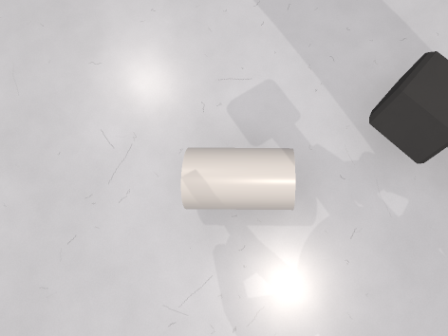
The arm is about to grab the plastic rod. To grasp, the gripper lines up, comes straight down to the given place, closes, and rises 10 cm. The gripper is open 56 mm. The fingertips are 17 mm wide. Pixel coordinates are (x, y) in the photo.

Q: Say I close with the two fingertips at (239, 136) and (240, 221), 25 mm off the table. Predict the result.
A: It's held firmly, and lifts cleanly.
